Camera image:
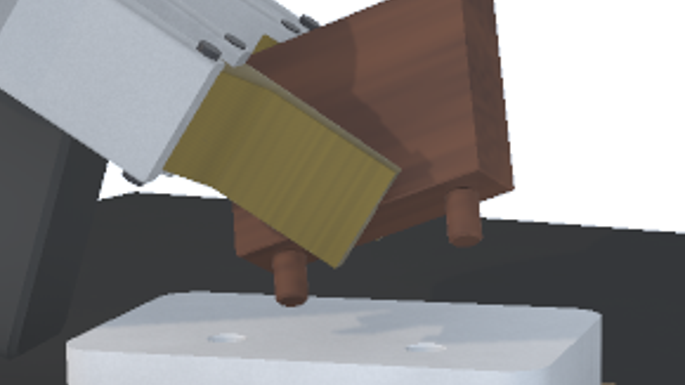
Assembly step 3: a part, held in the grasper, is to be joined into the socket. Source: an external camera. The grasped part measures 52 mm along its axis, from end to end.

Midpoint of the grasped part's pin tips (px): (377, 272)
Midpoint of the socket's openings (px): (325, 343)
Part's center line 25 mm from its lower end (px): (367, 153)
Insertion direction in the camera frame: [0.00, 0.97, 0.24]
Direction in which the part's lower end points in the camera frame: [0.11, 0.94, -0.33]
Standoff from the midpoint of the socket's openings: 14 mm
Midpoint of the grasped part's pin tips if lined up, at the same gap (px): (323, 270)
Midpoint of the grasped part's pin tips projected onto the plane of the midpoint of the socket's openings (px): (378, 345)
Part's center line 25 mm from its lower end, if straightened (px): (375, 140)
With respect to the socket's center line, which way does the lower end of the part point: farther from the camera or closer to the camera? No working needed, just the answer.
Closer
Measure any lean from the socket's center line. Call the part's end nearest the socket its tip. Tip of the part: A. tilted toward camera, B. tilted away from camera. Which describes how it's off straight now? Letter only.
A
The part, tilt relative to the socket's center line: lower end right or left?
Right
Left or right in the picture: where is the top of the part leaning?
Left
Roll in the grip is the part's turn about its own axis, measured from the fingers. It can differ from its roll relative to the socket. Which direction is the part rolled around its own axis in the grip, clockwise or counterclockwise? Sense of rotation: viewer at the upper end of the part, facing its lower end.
Clockwise
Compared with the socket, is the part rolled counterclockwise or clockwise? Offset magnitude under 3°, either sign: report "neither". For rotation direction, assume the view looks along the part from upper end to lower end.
Clockwise
